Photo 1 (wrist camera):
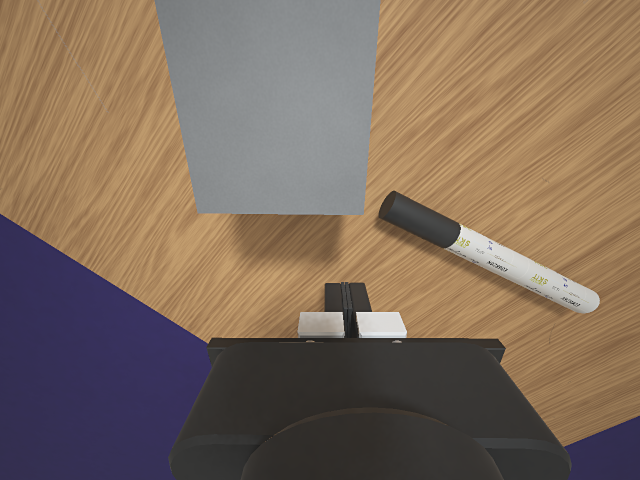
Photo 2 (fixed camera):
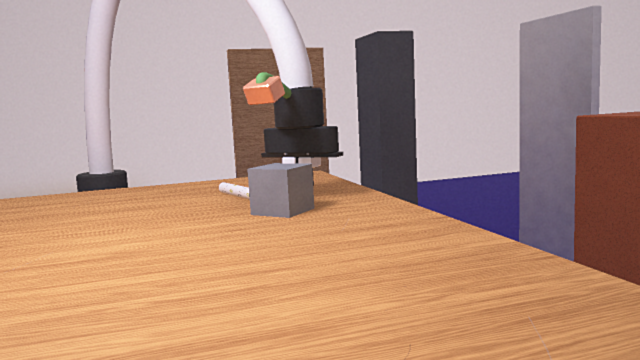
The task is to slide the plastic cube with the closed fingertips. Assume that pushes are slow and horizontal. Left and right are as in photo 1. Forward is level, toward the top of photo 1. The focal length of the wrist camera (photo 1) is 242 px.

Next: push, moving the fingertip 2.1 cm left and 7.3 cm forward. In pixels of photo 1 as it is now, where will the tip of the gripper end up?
(306, 171)

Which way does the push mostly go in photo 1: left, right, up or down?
up

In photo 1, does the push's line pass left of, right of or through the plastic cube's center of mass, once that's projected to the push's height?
Through it

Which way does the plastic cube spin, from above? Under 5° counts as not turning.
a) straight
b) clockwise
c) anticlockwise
a
